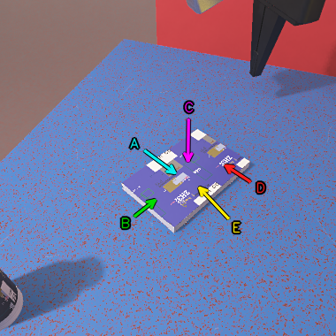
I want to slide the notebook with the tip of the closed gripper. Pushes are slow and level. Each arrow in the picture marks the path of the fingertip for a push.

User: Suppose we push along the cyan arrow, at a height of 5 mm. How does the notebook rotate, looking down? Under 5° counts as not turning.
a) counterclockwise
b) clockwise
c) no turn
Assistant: a
